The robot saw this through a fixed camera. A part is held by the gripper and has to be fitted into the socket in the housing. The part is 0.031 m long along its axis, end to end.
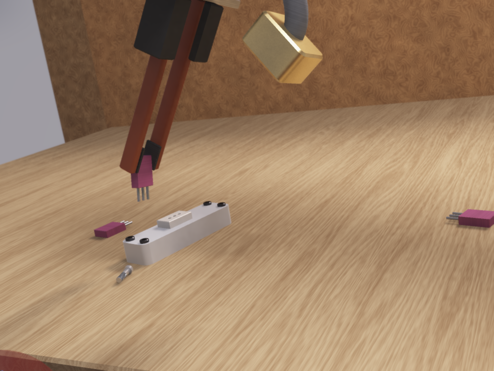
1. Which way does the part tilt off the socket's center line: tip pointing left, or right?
Left
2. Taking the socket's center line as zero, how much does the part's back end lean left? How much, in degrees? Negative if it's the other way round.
-7
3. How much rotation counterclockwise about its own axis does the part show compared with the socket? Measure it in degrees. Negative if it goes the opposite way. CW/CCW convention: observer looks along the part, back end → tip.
11
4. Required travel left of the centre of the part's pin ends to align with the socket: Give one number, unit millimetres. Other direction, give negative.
-19.5
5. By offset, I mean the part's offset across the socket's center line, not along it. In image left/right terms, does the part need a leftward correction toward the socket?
No
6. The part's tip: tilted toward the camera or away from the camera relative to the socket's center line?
Toward
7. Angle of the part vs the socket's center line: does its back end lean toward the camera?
No
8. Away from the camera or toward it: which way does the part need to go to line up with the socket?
away
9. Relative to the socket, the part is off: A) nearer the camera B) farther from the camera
A
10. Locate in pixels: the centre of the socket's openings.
(174, 215)
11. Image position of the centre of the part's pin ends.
(143, 200)
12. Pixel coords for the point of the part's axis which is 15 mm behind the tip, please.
(142, 179)
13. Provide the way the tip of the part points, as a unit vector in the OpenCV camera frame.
[0.05, 0.99, 0.12]
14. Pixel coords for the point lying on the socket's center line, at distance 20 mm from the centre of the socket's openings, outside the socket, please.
(169, 191)
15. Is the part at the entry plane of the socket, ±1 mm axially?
No
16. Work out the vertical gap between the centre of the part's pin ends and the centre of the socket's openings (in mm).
24.7 mm
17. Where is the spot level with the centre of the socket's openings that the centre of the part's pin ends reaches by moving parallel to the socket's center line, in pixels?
(150, 233)
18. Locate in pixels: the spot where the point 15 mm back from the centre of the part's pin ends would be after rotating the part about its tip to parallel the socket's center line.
(139, 179)
